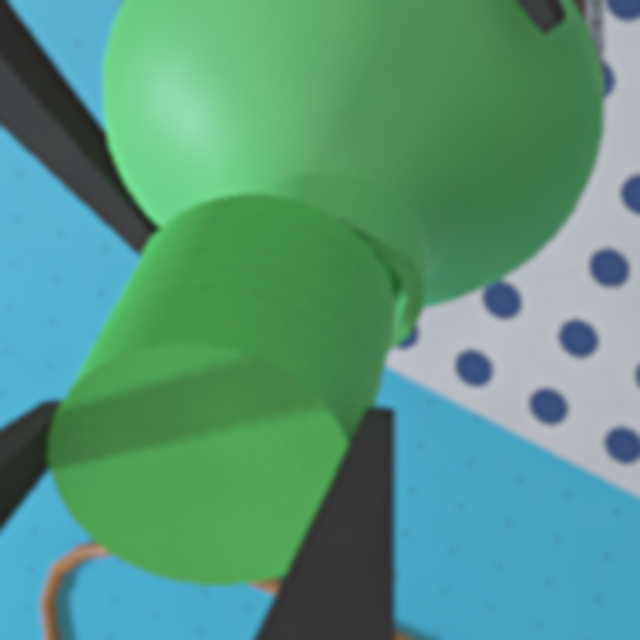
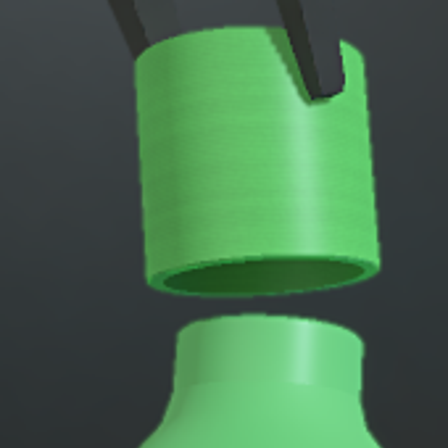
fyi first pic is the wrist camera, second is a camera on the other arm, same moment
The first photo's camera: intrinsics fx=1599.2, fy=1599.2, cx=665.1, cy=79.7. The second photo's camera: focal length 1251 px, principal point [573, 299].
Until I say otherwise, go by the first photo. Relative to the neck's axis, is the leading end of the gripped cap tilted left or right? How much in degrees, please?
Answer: right, 4°
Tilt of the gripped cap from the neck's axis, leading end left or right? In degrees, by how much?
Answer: right, 4°
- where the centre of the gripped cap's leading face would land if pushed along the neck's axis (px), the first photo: [274, 268]
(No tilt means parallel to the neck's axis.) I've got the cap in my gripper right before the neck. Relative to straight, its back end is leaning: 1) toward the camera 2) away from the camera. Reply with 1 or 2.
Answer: 1
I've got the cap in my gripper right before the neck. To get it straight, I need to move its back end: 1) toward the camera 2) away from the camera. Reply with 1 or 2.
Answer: 2
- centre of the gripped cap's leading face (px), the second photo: [266, 277]
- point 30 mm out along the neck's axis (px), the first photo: [285, 480]
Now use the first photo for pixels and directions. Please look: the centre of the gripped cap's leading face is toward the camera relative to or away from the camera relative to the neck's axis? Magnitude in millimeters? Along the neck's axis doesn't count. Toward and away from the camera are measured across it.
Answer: toward, 3.3 mm
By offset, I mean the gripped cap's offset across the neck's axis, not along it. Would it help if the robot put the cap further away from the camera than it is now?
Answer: Yes
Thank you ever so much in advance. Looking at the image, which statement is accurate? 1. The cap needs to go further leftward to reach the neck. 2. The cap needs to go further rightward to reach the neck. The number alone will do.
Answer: 2
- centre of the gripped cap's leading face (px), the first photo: [265, 306]
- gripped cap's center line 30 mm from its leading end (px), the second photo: [252, 72]
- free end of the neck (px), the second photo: [271, 337]
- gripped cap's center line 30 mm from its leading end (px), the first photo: [203, 465]
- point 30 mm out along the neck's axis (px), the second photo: [283, 145]
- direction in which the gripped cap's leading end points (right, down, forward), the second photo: [0.10, 0.99, -0.13]
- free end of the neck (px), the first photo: [321, 296]
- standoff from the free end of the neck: 6.9 mm
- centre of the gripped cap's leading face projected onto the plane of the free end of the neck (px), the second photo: [263, 325]
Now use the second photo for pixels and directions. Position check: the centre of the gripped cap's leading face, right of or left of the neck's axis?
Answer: left
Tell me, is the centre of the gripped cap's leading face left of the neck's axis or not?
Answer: yes
